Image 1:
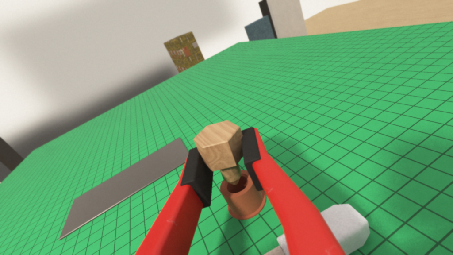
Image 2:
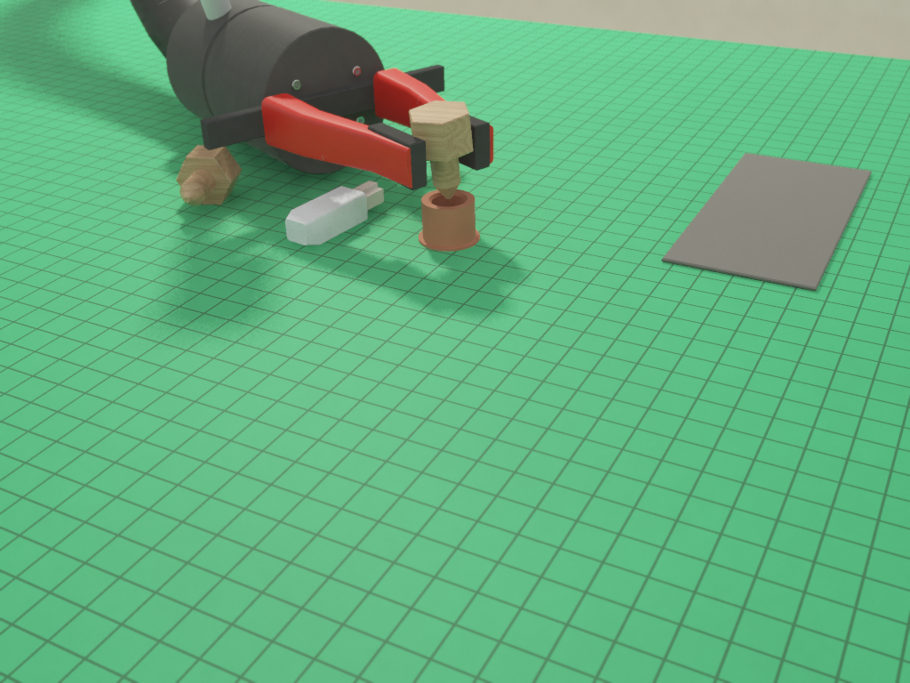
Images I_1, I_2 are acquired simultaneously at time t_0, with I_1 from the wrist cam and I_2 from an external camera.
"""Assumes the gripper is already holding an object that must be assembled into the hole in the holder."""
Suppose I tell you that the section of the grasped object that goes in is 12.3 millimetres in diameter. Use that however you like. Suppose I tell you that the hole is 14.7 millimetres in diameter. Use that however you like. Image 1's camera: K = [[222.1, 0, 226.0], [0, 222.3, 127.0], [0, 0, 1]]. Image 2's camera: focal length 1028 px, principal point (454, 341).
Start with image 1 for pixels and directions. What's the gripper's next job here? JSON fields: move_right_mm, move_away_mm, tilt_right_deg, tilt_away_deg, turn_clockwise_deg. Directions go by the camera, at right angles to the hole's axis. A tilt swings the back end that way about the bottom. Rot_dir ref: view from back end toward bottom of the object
{"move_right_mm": 0.8, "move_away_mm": 0.3, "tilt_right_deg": -6, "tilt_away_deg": 2, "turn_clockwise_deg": 0}
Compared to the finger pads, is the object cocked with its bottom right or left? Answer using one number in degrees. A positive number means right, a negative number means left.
-5.9
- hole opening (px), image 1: (236, 182)
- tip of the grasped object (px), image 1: (235, 183)
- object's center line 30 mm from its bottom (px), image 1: (221, 146)
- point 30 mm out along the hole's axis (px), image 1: (217, 147)
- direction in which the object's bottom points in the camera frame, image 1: [0.30, 0.84, 0.46]
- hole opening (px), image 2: (448, 198)
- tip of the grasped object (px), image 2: (448, 197)
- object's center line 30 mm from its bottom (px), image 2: (441, 133)
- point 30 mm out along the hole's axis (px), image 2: (446, 132)
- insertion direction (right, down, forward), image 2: [0.02, 0.86, 0.51]
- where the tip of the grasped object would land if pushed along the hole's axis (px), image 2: (448, 198)
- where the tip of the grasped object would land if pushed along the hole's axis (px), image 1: (235, 183)
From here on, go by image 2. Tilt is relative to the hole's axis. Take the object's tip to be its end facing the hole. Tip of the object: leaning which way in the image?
Right
